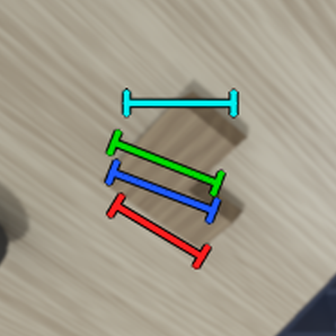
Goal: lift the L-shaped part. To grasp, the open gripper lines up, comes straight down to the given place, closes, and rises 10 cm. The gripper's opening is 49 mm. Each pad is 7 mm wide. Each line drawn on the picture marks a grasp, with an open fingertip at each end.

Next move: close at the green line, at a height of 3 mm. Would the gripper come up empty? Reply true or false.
false
